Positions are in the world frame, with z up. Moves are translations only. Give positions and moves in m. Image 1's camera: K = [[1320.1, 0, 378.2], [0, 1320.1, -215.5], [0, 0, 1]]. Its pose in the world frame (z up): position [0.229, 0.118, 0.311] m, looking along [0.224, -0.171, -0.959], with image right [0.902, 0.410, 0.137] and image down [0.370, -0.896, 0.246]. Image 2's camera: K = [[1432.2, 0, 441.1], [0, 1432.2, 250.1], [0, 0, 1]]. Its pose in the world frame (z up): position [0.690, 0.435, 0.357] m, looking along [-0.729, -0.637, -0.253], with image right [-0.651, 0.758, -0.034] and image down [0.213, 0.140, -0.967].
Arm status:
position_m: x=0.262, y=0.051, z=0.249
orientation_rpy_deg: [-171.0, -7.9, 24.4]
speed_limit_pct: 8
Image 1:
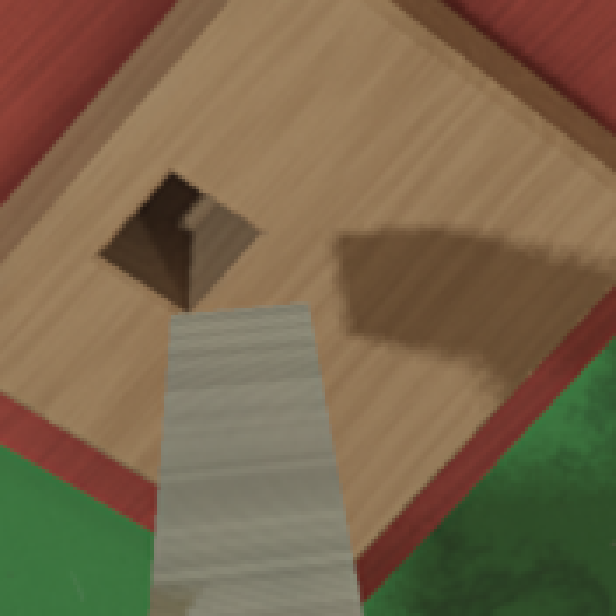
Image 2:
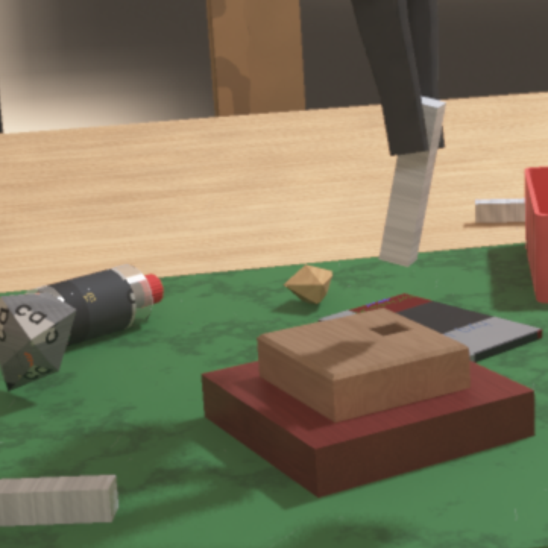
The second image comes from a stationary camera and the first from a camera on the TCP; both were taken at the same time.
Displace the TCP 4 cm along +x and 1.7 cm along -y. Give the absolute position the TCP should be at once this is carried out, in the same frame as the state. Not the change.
x=0.302, y=0.034, z=0.249
